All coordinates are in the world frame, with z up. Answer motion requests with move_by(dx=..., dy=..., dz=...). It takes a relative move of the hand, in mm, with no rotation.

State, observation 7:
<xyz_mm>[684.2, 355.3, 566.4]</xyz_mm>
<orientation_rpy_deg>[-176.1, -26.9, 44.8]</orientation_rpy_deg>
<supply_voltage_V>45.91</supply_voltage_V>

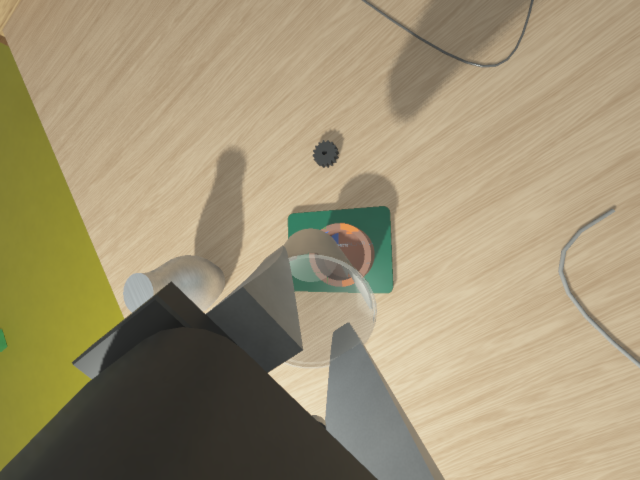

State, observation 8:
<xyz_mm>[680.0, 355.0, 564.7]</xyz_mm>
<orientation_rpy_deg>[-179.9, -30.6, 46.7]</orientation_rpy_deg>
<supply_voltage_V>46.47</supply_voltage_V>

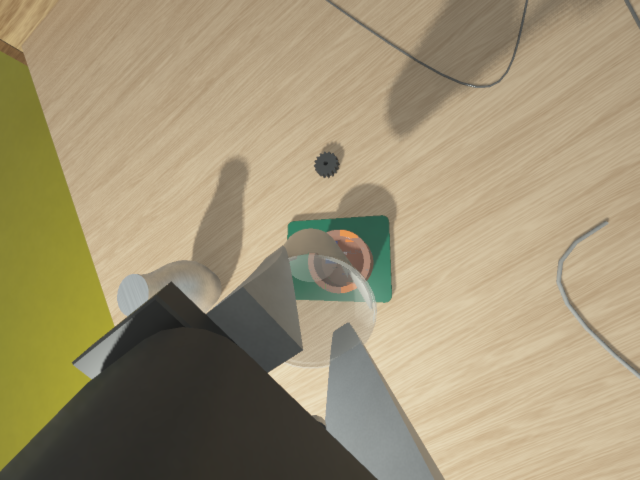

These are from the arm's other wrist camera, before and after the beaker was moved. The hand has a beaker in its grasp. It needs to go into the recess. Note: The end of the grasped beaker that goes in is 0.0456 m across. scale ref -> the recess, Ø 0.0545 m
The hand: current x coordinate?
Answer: 680.0
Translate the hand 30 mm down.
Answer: move_by(dx=0.0, dy=0.0, dz=-30.0)
